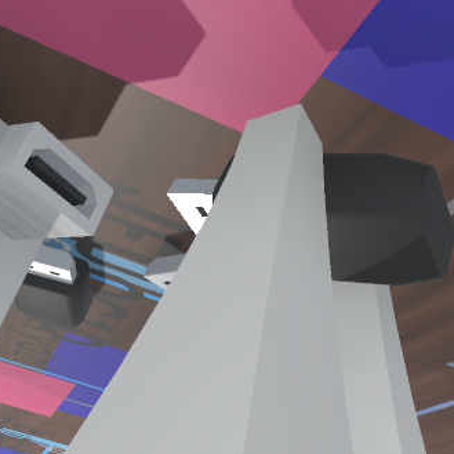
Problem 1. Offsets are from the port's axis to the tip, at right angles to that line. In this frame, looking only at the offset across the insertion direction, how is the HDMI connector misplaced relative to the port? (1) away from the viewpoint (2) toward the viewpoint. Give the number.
1
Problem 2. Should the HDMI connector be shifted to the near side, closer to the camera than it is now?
Yes
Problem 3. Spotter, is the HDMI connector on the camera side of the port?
No
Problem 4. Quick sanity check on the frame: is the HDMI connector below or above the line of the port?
Below
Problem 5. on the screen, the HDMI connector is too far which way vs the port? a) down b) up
a
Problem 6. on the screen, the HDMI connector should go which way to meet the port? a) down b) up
b
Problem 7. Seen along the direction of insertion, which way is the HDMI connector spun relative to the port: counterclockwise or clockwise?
It's spun clockwise.
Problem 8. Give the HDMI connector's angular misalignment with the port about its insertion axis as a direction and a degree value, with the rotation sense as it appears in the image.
clockwise 7.6 deg
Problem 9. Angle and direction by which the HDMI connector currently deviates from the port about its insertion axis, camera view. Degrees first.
7.6° clockwise
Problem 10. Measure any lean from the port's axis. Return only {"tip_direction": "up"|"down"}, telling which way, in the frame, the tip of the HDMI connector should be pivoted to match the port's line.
{"tip_direction": "down"}
